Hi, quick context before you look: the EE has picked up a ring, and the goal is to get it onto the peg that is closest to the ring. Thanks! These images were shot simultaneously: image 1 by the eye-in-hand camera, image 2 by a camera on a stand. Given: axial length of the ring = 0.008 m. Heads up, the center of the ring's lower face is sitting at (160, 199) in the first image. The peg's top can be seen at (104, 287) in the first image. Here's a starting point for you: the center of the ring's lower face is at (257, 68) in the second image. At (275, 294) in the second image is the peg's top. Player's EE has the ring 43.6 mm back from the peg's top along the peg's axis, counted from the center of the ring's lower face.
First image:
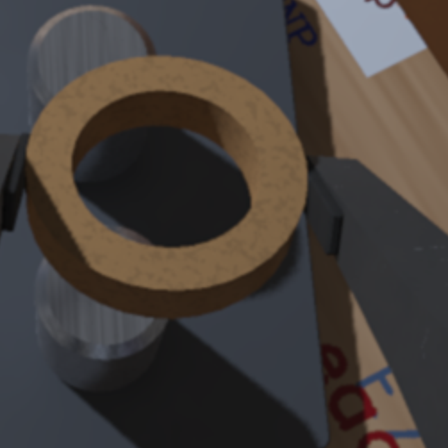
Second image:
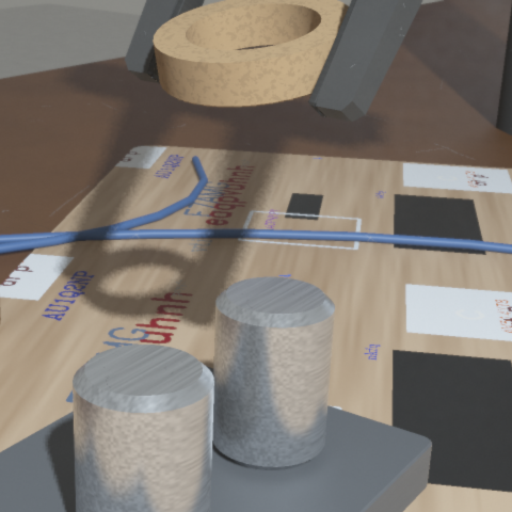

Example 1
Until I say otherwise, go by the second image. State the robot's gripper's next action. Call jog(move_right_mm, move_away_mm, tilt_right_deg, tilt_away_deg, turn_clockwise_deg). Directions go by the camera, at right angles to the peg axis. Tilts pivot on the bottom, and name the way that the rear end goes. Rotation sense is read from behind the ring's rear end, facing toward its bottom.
jog(5.4, -2.7, 8, 11, 0)
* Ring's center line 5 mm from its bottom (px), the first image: (163, 179)
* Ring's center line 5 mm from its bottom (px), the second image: (254, 42)
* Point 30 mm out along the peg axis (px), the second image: (283, 145)
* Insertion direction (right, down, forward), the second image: [-0.03, 0.93, 0.37]
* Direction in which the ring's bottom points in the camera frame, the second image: [0.13, 0.84, 0.53]
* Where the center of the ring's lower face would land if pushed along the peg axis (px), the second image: (248, 288)
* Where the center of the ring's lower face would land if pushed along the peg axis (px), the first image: (139, 283)
